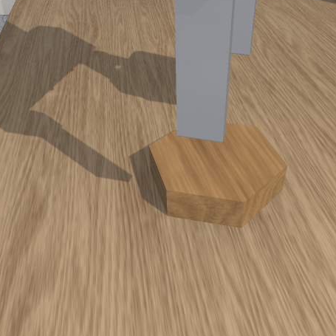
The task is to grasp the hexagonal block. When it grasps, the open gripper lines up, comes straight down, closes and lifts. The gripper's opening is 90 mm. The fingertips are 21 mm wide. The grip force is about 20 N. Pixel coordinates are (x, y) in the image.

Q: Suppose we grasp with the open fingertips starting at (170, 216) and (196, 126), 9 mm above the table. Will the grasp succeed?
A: Yes.
